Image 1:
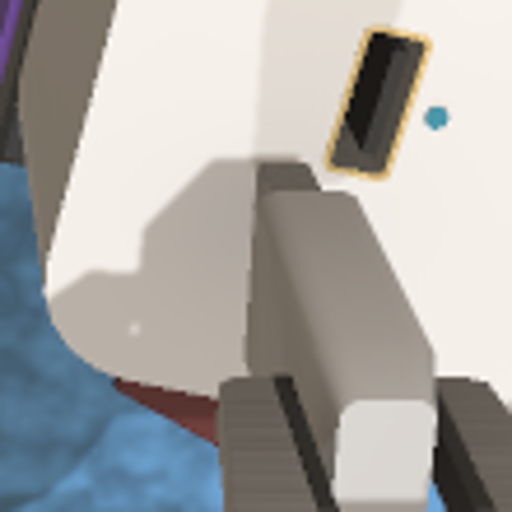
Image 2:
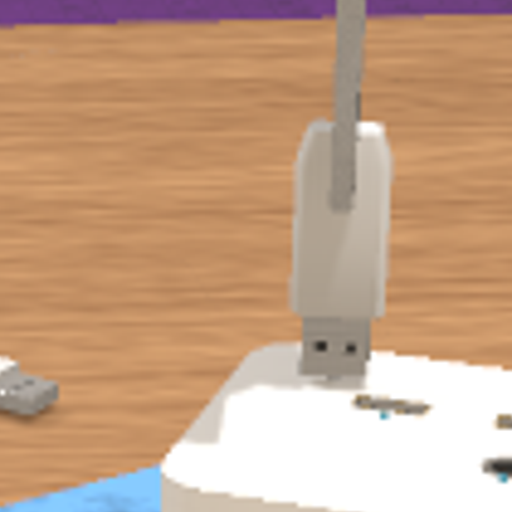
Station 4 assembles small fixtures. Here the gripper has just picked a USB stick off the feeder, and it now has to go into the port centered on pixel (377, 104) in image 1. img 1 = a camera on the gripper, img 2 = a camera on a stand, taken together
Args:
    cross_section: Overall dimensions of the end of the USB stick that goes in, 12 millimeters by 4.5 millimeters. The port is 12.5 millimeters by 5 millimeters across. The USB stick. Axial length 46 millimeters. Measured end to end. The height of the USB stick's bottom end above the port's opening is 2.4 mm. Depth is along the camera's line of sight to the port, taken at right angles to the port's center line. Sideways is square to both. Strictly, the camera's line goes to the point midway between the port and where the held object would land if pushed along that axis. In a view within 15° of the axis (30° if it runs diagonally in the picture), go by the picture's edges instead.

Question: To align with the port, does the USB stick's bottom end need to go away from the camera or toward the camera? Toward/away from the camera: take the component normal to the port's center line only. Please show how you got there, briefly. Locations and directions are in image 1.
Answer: Image 1: leading end at [278, 225], port at [377, 104]
Image 2: leading end at [334, 372], port at [390, 405]
Let g be the gap along the axis, d the offset away from image 1's camera, and s the offset to the right in image 1
s ≈ -12.0 mm
In image 1 it looks 4.9 mm out along the axis: 0.38 g + 0.92 d + 0.07 s = 4.9
In image 2 it looks 5.3 mm out along the axis: 0.93 g - 0.17 d - 0.33 s = 5.3
Solving: g = 2.4 mm, d = 5.2 mm
Answer: toward
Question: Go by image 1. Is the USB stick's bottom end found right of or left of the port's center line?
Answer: left
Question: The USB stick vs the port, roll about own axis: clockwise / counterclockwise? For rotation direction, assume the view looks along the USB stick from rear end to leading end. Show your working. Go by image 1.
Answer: Across its leading end, its midline runs from [252, 225] to [304, 225]
Matched to the port, that would run from [253, 220] to [303, 231]
So it's rolled about 12° counterclockwise
Answer: counterclockwise
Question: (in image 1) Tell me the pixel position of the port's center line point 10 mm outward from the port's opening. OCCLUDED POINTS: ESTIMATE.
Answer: [401, 144]
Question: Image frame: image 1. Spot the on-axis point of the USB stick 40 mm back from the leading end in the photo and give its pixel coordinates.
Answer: [365, 442]
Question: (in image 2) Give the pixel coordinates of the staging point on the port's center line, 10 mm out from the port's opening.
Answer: [393, 353]
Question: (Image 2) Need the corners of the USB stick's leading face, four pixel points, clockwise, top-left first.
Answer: [301, 366], [368, 370], [368, 379], [300, 375]
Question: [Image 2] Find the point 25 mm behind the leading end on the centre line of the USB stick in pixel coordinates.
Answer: [340, 240]
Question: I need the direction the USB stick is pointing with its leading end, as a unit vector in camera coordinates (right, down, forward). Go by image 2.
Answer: [-0.03, 0.94, 0.35]
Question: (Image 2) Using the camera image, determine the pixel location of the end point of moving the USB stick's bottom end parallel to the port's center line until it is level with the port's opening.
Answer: [334, 385]
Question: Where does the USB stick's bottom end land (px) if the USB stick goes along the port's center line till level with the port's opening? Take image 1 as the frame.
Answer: [274, 215]
